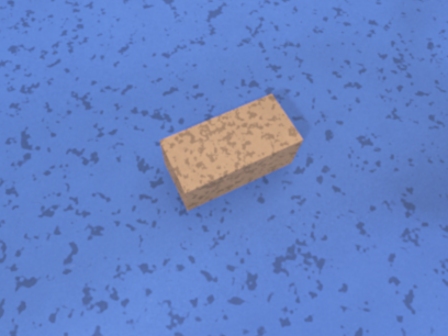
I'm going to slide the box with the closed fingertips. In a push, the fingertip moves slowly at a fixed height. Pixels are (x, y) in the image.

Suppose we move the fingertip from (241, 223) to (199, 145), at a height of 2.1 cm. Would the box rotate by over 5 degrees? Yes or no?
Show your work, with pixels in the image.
In the image, it goes mostly up.
The center of mass is at (229, 152).
The push's line passes left of the center of mass.
Pushing up, left of the center of mass, turns it clockwise.
Answer: Yes
